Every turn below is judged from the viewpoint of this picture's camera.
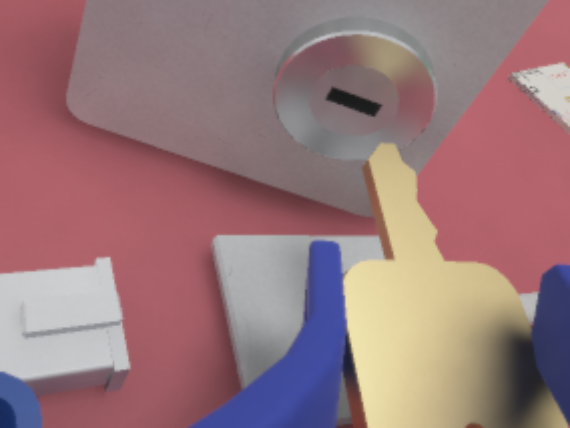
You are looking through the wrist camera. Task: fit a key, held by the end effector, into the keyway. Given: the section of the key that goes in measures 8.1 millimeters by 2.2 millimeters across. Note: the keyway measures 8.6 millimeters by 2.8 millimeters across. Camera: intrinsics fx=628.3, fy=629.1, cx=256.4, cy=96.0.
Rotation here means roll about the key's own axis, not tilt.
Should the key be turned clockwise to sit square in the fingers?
no
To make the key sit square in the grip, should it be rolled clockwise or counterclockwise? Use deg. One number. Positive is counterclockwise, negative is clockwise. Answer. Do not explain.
19
